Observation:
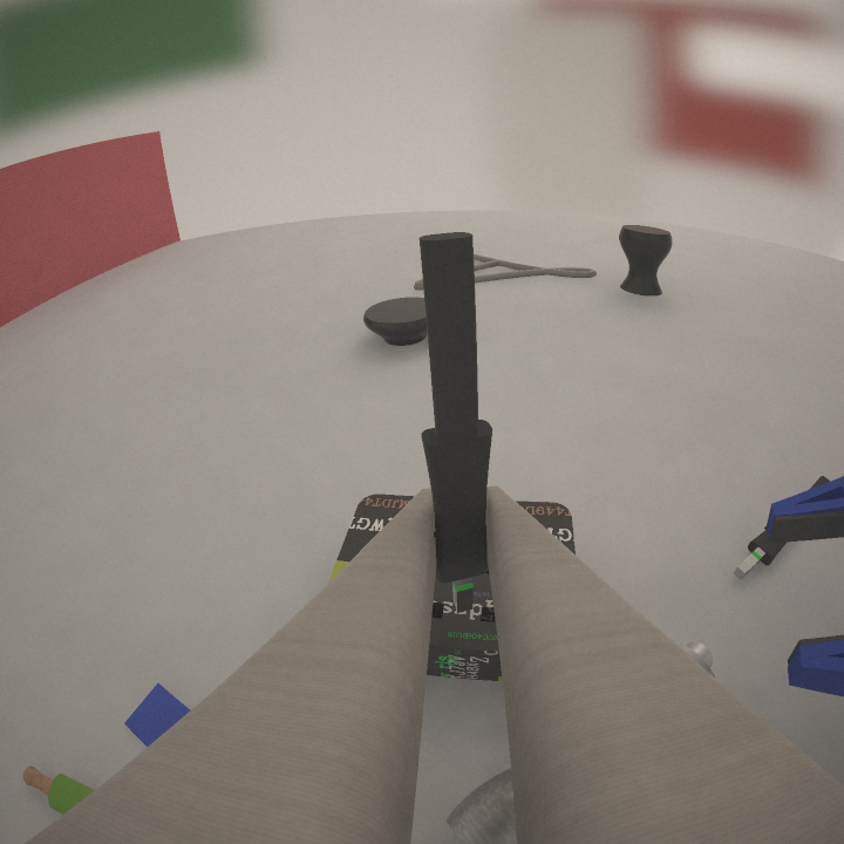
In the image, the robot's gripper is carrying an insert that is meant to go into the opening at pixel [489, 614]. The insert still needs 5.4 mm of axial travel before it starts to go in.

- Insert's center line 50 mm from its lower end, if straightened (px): (456, 430)
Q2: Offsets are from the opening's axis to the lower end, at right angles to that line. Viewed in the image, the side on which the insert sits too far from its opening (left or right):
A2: Left
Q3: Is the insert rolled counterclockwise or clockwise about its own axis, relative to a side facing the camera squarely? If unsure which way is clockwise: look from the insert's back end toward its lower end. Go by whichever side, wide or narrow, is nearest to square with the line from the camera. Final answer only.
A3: Counterclockwise
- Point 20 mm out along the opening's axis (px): (492, 565)
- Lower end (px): (463, 605)
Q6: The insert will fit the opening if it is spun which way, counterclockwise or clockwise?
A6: clockwise
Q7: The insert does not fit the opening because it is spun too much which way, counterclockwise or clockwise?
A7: counterclockwise
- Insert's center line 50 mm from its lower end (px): (456, 430)
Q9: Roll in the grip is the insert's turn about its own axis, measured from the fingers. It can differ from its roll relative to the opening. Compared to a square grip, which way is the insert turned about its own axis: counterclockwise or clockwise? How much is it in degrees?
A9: Counterclockwise, 15 degrees
